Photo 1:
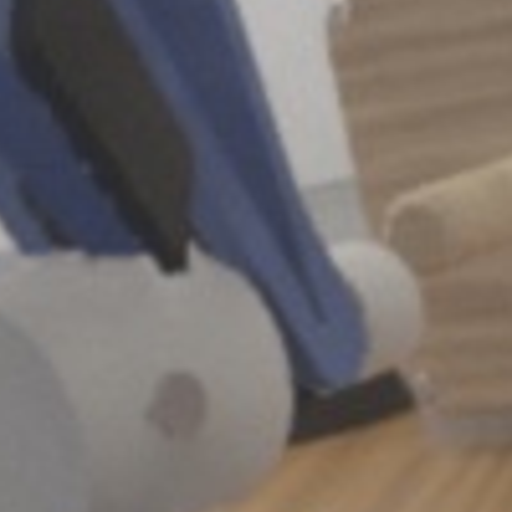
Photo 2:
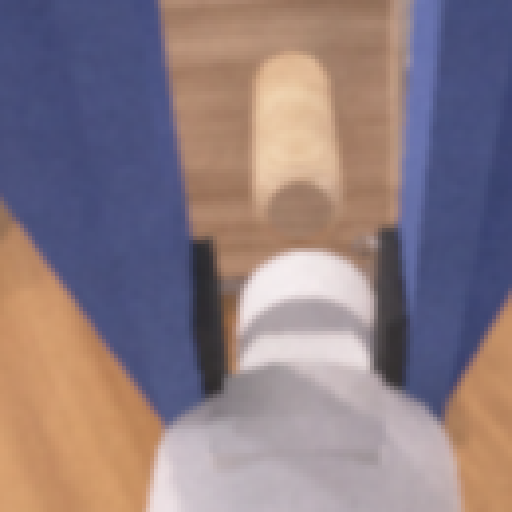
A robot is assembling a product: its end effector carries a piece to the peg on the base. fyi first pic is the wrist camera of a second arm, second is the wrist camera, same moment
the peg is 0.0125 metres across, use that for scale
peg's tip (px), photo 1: [417, 236]
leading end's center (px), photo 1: [369, 305]
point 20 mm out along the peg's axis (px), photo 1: [336, 266]
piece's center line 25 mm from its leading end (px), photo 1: [247, 349]
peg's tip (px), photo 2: [299, 210]
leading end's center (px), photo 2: [308, 309]
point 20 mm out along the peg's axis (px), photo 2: [304, 285]
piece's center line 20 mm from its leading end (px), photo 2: [306, 394]
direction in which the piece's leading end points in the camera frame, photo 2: [-0.06, -0.63, 0.78]
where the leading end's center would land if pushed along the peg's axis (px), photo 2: [303, 251]
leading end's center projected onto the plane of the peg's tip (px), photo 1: [429, 280]
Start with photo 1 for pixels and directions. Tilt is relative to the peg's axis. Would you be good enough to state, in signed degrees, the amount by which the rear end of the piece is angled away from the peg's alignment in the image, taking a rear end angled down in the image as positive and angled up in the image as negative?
-2°
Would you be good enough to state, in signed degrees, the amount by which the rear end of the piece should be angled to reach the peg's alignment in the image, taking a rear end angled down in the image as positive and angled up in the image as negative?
+2°
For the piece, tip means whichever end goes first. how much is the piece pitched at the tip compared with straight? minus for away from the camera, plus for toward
+2°
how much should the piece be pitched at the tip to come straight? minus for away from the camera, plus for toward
-2°
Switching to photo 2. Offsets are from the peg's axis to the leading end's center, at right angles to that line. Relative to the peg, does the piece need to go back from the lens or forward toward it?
Forward toward the lens, 7 mm.
